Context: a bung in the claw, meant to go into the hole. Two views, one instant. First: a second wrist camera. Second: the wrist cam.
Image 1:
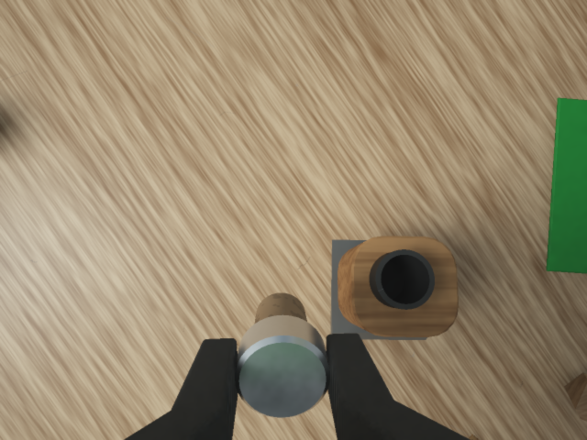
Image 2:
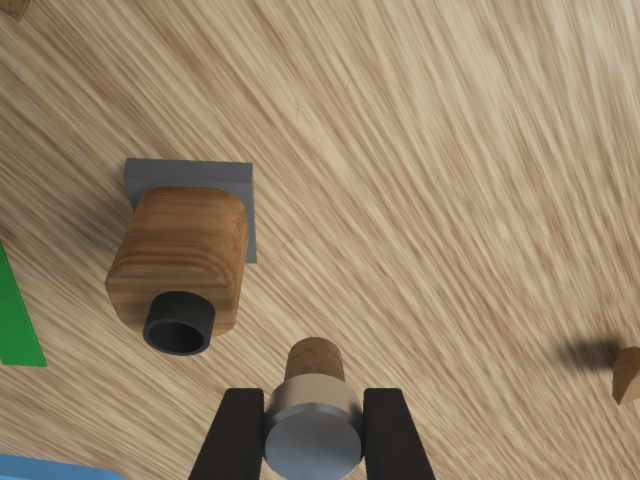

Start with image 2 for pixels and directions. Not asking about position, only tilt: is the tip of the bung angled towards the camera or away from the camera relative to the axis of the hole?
Away

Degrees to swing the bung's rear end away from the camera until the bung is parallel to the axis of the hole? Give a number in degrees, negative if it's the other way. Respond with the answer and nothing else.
23.8

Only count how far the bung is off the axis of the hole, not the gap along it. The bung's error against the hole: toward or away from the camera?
Toward

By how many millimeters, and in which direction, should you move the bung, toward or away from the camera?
15.7 mm away from the camera

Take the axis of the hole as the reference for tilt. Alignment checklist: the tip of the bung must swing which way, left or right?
left

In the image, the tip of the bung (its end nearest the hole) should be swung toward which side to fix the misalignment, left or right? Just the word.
left
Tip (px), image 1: (280, 315)
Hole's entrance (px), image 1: (405, 279)
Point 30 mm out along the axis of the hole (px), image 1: (442, 276)
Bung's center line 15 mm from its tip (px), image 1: (281, 346)
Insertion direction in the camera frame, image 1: [-0.03, 0.16, 0.99]
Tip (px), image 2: (314, 360)
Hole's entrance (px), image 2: (176, 338)
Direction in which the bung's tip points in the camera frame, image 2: [0.00, -0.35, 0.94]
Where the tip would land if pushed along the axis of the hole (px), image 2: (315, 319)
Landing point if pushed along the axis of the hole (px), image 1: (280, 312)
